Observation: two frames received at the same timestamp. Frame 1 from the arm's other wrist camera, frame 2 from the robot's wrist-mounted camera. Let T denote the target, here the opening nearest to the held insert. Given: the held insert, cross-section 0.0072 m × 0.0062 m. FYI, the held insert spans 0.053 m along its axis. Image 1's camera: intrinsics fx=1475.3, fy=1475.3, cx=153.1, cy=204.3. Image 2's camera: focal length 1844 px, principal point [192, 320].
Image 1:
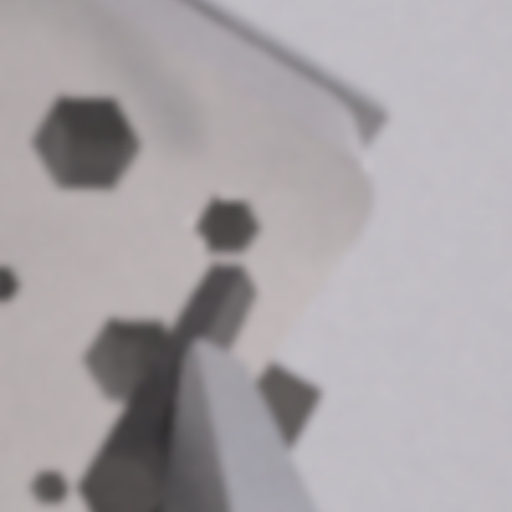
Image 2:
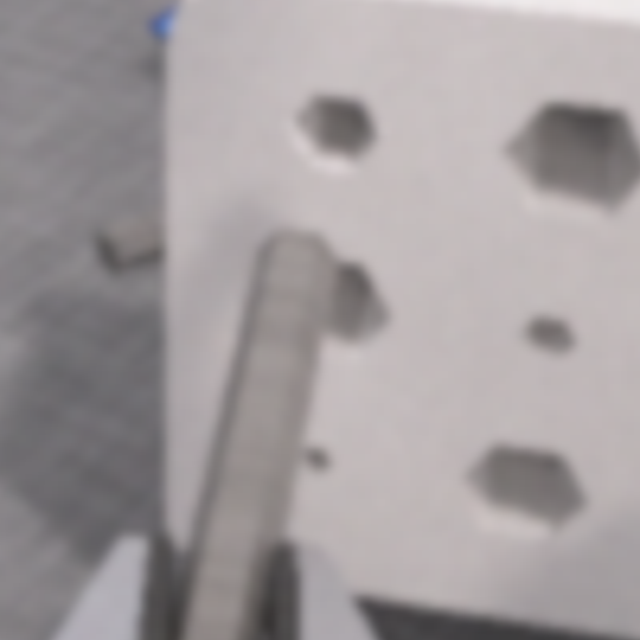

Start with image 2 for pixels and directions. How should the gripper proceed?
Tilt the held insert's rear end 3 degrees left and 10 degrees to the near side, pivoting on its tip. Then slide it straight in.
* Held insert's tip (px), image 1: [226, 289]
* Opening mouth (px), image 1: [226, 226]
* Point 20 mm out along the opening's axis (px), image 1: [226, 287]
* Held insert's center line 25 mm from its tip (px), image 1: [185, 368]
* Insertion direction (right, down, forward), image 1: [0.04, -0.34, 0.94]
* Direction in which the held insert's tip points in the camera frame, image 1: [0.21, -0.25, 0.94]
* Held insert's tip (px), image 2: [298, 254]
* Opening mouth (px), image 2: [335, 133]
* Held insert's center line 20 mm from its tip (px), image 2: [260, 432]
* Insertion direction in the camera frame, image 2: [0.21, -0.59, 0.78]
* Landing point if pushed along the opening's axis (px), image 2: [334, 133]
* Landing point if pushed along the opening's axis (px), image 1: [226, 225]
